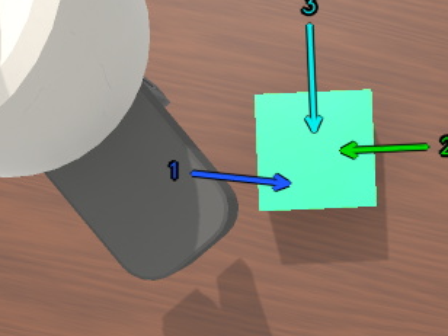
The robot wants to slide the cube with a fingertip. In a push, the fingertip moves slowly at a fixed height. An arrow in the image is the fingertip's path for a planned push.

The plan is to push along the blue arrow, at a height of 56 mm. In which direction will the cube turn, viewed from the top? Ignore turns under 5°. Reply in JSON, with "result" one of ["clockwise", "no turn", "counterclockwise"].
{"result": "counterclockwise"}
